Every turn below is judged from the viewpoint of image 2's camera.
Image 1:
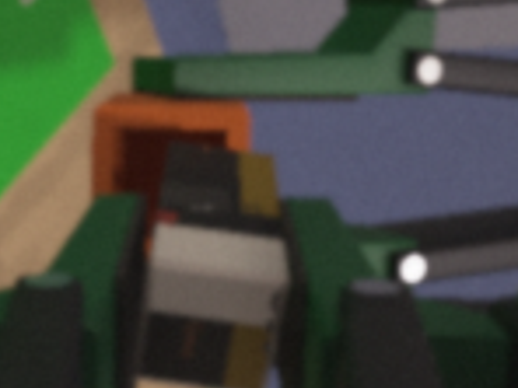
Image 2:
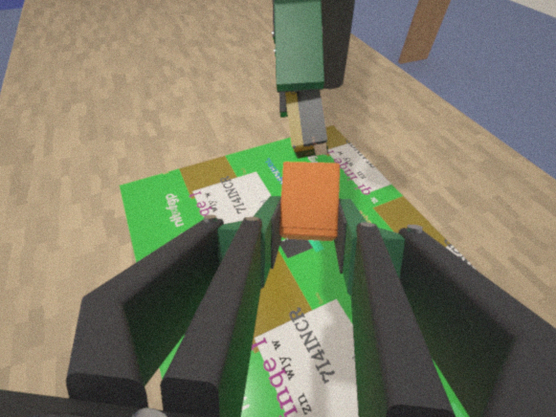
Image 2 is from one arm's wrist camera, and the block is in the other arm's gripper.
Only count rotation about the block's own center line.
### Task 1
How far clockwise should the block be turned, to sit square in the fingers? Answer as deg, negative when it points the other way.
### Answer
7.2
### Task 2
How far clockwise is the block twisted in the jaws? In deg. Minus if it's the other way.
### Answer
-7.2
